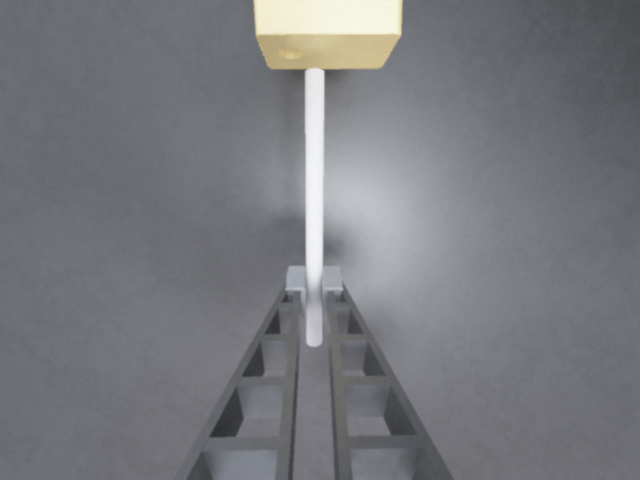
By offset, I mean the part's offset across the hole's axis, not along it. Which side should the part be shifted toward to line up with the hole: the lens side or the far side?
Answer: the lens side
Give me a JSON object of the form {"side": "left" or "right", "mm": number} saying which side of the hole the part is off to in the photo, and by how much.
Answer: {"side": "right", "mm": 9}
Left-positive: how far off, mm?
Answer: -9 mm
